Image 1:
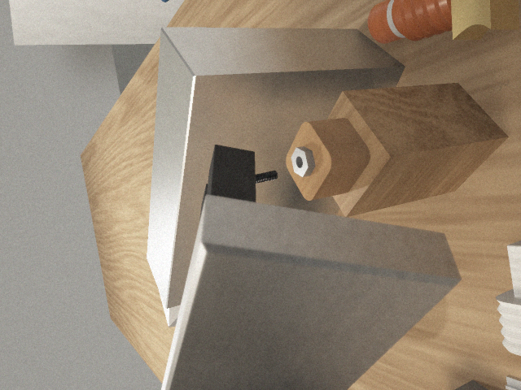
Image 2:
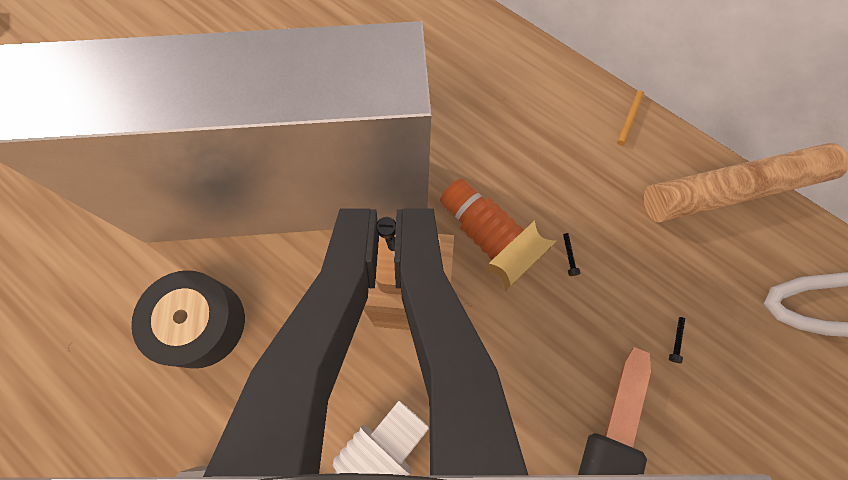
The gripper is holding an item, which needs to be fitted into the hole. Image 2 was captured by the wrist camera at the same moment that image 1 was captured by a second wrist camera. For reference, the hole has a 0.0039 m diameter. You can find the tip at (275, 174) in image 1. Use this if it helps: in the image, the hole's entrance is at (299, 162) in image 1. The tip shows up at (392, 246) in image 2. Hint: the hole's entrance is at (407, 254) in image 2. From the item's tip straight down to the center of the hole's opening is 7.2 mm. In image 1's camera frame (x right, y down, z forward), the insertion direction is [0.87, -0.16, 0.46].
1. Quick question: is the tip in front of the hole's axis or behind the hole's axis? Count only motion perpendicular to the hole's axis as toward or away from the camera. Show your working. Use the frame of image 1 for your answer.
Image 1: tip at (275, 174), hole at (299, 162)
Image 2: tip at (392, 246), hole at (407, 254)
Let g be the gap along the axis, d the offset away from image 1's camera, and s the offset downward in image 1
s ≈ 2.7 mm
In image 1 it looks 8.1 mm out along the axis: 0.84 g + 0.54 d - 0.01 s = 8.1
In image 2 it looks -4.5 mm across the axis (right is positive): -0.69 d - 0.72 s = -4.5
Solving: g = 7.3 mm, d = 3.7 mm
Final answer: Behind
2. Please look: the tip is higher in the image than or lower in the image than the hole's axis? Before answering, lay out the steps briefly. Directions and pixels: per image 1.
Tip at (275, 174), hole at (299, 162)
Gap along the axis ≈ 7.2 mm
Pushed straight in, it lands at (294, 171)
Its miss has a component of 8.4 px toward the bottom of the picture
Scale that way ≈ 3.08 px/mm
Offset = 8.4 / 3.08 = 2.7 mm
Final answer: Lower
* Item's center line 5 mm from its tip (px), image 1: (262, 177)
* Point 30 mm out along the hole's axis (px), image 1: (213, 175)
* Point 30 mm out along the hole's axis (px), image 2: (405, 223)
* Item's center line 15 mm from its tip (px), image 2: (388, 232)
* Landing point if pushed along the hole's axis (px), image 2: (393, 253)
